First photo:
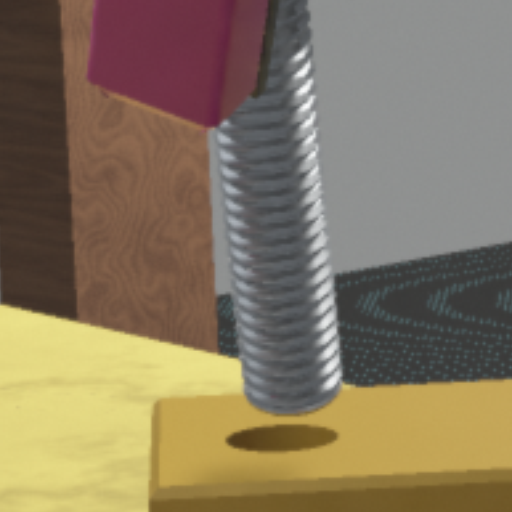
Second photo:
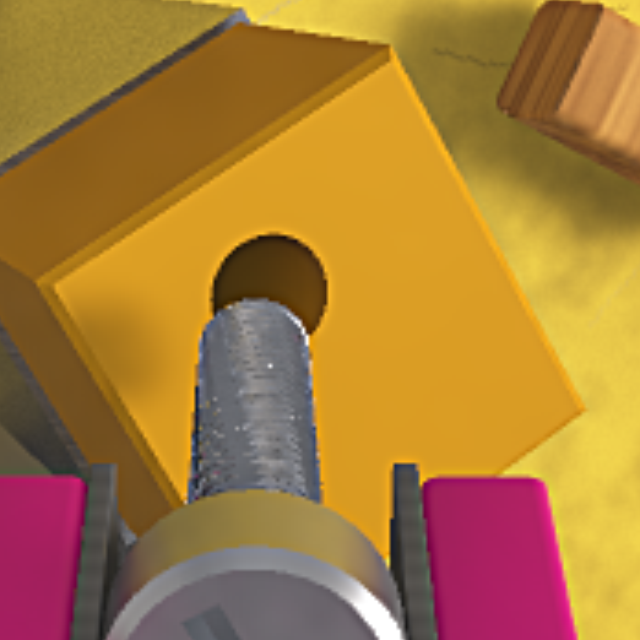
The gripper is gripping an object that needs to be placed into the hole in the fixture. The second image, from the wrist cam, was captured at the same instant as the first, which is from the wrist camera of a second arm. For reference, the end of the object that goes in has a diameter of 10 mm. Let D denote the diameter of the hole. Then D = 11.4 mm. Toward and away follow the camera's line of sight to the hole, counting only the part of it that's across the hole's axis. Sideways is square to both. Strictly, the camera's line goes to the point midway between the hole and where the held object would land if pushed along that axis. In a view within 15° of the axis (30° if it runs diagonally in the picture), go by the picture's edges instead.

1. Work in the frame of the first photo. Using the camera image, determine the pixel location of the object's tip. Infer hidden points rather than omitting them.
(293, 390)

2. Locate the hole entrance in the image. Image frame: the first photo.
(282, 437)

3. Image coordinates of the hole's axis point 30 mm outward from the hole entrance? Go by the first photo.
(269, 140)

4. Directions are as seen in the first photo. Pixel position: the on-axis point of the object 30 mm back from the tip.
(265, 120)

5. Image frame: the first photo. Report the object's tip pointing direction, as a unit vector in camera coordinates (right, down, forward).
[0.08, 0.86, 0.51]

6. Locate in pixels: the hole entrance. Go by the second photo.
(269, 296)

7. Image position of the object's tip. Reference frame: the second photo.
(254, 350)

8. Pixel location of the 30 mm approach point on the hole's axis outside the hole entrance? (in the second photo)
(408, 362)

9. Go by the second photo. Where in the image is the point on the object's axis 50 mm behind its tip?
(254, 609)

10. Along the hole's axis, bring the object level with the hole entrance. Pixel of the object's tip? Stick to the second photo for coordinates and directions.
(231, 337)

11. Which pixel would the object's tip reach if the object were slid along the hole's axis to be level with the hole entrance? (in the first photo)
(295, 449)

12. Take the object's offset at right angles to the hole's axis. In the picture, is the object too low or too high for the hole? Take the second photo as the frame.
It's too low in the picture.

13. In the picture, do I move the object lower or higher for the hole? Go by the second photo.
Move it higher in the picture.

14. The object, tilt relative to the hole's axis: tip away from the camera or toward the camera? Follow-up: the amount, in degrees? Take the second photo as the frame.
away, 14.5°

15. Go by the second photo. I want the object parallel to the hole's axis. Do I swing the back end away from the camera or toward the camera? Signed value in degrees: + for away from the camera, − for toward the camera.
14.5

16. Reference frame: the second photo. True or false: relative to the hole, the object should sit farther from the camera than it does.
True

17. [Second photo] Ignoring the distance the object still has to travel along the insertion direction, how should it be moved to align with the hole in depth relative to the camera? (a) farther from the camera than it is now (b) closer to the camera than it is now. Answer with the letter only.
a

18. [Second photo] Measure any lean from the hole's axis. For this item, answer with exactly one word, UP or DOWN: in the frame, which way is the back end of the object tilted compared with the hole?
DOWN
